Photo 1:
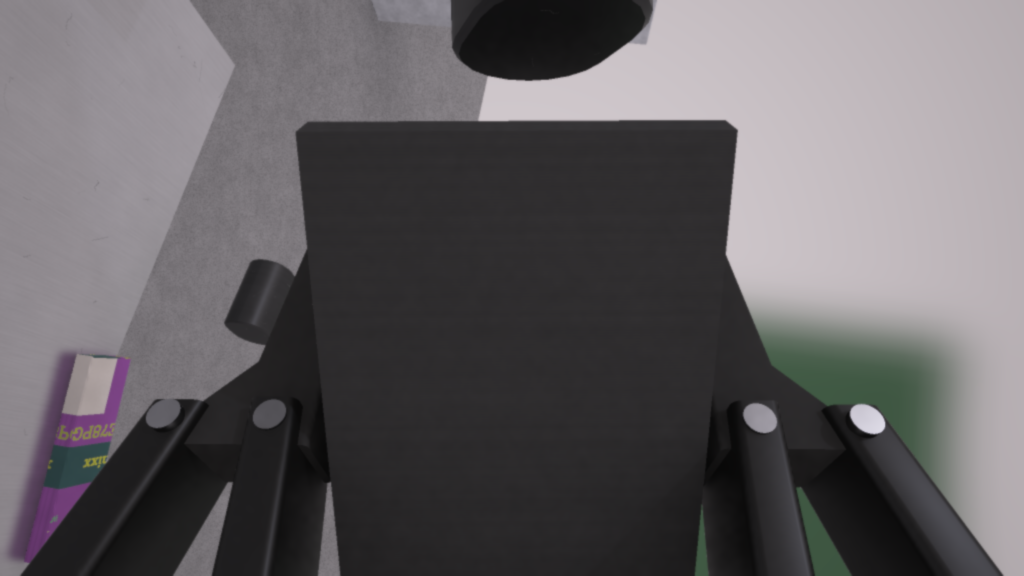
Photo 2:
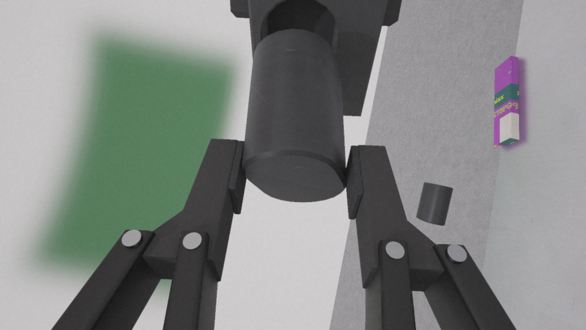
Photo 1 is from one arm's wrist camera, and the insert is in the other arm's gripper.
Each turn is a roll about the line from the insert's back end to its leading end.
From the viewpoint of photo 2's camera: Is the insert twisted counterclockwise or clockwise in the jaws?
Counterclockwise
